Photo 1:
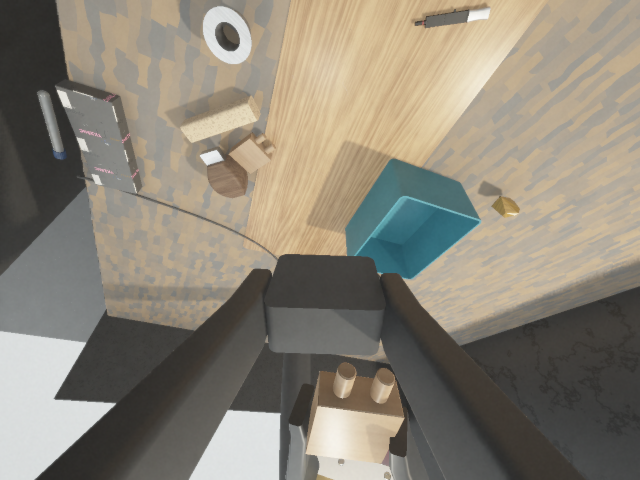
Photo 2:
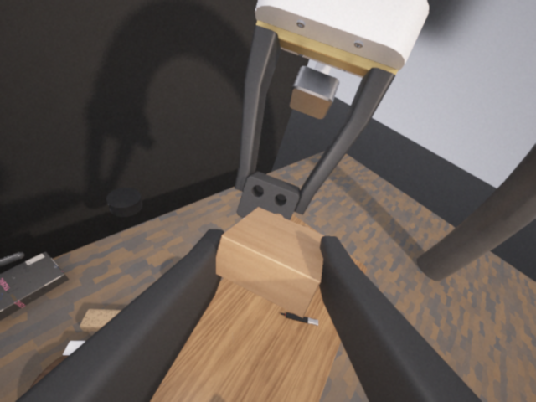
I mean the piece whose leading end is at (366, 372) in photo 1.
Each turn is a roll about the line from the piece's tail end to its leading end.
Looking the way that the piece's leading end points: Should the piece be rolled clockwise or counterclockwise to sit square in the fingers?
counterclockwise
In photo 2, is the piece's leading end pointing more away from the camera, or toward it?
away
